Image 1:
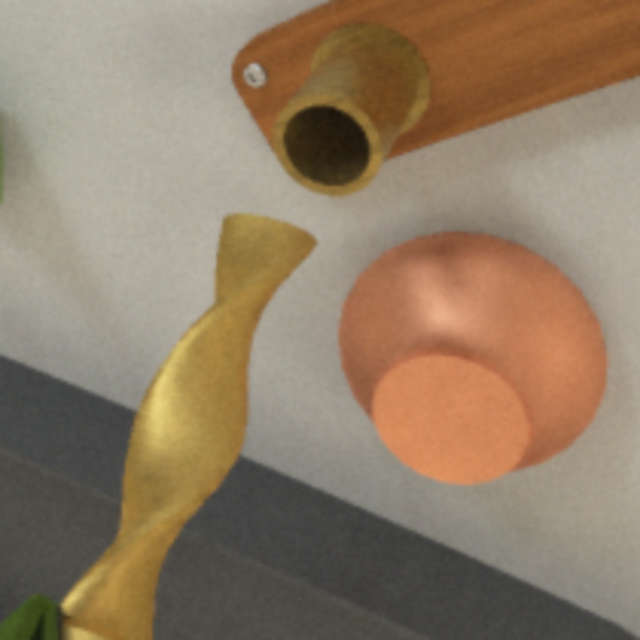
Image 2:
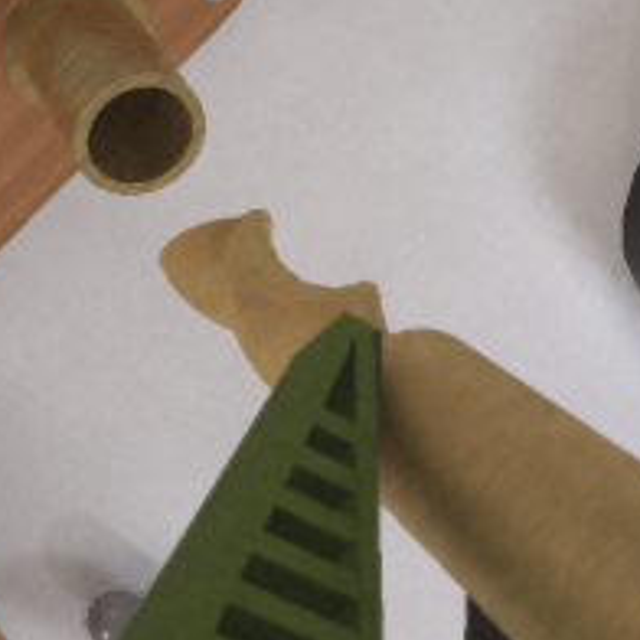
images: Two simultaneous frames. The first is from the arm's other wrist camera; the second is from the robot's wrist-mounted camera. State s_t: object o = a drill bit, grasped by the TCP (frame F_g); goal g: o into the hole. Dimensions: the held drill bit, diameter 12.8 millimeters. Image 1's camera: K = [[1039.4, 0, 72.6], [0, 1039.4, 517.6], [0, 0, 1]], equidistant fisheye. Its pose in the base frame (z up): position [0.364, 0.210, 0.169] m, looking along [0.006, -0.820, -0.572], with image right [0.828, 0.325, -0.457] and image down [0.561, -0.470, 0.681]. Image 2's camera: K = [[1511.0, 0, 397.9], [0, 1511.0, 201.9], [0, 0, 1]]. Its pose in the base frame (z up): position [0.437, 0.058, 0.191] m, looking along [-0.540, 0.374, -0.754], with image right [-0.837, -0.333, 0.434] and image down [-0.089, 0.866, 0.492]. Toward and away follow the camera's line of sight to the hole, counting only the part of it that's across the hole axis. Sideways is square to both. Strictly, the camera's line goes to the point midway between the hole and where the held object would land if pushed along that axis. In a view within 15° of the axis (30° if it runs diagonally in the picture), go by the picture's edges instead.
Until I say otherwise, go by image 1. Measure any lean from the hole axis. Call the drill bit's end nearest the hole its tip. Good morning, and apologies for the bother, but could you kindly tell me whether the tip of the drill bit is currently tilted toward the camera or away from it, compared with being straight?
Toward
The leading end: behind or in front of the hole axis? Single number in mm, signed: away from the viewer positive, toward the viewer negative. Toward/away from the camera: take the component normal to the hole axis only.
0.0
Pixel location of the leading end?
x=269, y=231
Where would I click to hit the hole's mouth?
x=326, y=146
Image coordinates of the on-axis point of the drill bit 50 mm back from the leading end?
x=125, y=585
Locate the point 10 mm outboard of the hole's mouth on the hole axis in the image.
x=307, y=175
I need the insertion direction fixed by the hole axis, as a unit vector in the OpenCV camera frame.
[0.46, -0.68, 0.57]
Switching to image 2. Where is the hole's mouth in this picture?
x=140, y=135
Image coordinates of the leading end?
x=214, y=246
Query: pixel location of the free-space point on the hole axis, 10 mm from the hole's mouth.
x=166, y=175
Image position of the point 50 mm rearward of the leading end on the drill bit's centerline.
x=376, y=381
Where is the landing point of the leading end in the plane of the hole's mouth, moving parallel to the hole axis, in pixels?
x=141, y=135
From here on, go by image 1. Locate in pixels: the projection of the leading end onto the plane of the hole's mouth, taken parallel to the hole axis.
x=326, y=146
